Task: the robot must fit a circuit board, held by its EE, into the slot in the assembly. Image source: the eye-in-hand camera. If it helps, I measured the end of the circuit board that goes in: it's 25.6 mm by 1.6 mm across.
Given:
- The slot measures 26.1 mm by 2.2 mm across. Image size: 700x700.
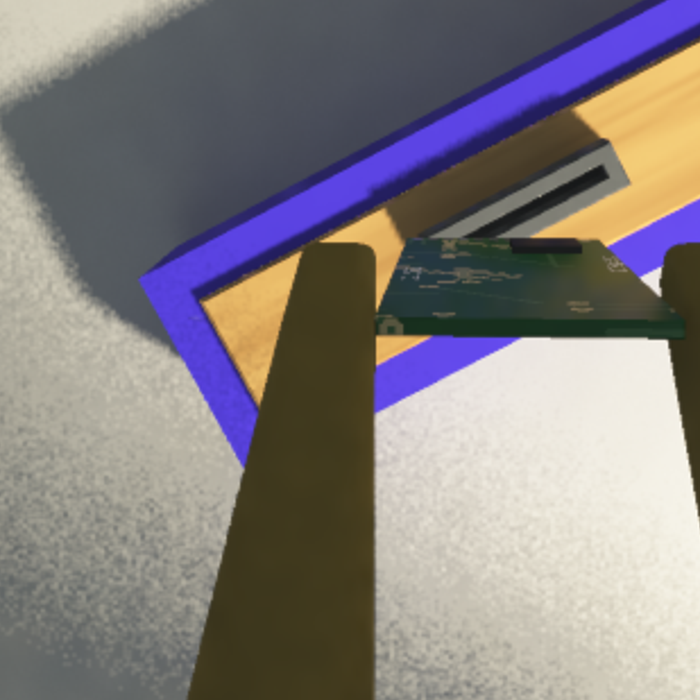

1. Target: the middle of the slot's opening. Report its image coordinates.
[525, 212]
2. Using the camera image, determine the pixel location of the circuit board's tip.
[502, 243]
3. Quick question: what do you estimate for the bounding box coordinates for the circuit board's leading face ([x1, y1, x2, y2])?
[407, 237, 598, 250]
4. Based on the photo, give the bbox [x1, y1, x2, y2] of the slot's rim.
[442, 164, 608, 260]
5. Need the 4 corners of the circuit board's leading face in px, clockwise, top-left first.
[407, 237], [598, 238], [597, 250], [407, 249]
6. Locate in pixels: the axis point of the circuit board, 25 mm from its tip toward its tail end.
[509, 266]
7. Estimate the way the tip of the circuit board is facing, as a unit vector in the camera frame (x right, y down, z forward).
[0.06, -0.09, 0.99]
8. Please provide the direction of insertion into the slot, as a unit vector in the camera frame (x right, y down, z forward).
[0.00, -0.12, 0.99]
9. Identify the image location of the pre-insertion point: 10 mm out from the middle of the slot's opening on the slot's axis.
[533, 220]
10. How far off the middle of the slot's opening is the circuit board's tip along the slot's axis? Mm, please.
Unclear when looking along the axis: roughly 0 to 19 mm. A look from the side would settle it.
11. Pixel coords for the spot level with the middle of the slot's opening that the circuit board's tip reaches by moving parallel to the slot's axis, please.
[493, 230]
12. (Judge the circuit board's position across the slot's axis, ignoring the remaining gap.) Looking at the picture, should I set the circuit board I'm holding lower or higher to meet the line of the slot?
higher
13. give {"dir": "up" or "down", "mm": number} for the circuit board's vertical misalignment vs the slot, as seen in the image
{"dir": "down", "mm": 2.7}
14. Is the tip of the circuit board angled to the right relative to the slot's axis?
yes
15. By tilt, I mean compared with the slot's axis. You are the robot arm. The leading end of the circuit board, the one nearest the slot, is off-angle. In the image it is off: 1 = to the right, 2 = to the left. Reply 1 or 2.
1
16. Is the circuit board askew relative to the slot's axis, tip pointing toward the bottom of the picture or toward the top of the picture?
down
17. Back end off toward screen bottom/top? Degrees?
Toward screen top, 1.6°
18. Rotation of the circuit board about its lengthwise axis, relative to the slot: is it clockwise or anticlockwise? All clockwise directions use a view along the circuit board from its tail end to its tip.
clockwise
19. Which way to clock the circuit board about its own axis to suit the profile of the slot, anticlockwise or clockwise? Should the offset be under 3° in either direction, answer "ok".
anticlockwise
